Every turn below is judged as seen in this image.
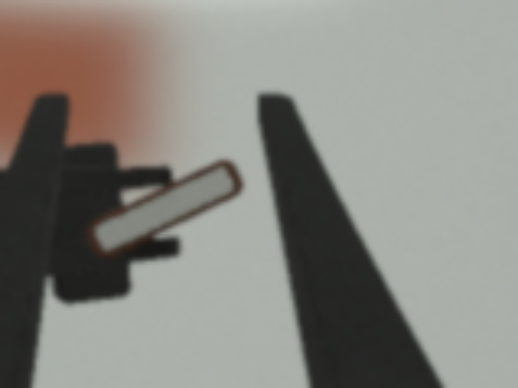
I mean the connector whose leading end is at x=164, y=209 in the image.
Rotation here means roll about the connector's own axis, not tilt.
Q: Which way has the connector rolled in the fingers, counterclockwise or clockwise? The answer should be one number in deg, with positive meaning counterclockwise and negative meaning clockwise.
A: 19.5
